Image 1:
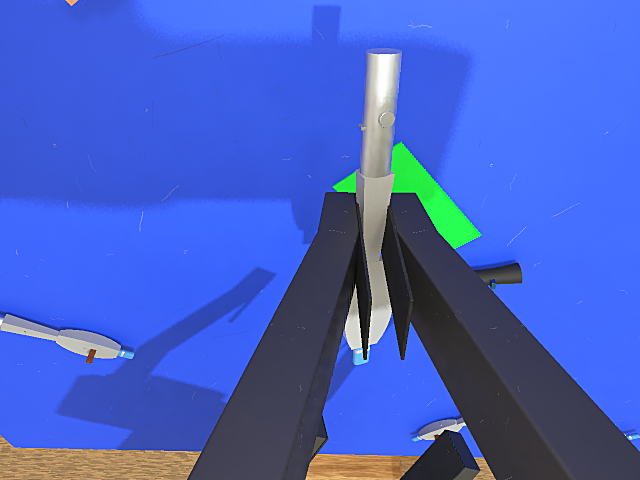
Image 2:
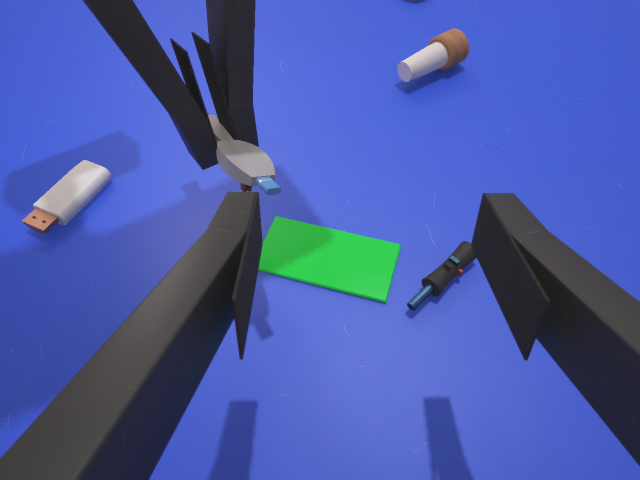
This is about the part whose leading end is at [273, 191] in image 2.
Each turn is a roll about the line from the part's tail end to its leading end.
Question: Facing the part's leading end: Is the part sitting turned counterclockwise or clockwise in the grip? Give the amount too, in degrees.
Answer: clockwise, 20°
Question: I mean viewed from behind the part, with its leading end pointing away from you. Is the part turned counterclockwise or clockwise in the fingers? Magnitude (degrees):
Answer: counterclockwise, 20°
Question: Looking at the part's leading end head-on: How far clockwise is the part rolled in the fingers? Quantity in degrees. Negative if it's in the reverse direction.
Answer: 20
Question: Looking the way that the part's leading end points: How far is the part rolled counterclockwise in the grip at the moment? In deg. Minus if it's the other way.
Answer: 20
